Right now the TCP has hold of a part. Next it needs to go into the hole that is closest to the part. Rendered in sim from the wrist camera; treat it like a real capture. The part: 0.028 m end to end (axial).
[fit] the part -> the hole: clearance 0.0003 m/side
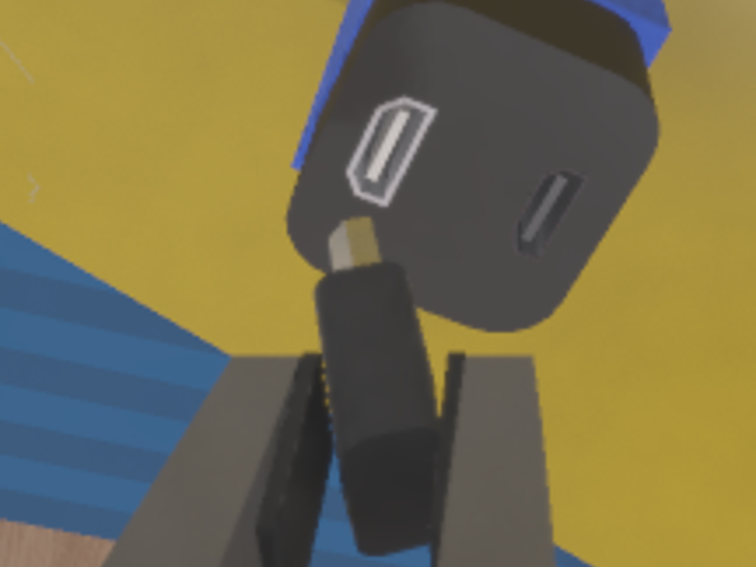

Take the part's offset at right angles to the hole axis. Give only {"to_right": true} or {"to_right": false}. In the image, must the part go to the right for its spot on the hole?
{"to_right": true}

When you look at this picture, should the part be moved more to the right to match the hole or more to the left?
right

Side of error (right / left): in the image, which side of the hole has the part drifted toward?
Left

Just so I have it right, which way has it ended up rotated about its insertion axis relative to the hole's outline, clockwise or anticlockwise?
Anticlockwise

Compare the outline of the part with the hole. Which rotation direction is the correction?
Clockwise

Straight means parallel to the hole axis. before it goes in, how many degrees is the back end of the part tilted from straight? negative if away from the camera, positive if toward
-3°

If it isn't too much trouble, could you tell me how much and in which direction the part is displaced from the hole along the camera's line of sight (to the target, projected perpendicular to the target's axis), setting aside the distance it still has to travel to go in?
1.0 mm toward the camera

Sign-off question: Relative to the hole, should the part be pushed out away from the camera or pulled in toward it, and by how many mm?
Out away from the camera, 1.0 mm

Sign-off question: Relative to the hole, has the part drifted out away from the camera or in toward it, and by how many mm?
In toward the camera, 1.0 mm

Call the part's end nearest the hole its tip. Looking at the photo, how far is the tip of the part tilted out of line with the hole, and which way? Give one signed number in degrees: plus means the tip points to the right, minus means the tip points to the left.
-16°

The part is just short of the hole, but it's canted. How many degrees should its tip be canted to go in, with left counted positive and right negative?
-16°

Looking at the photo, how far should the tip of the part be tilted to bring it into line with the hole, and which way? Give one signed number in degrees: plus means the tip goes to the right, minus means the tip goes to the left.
16°
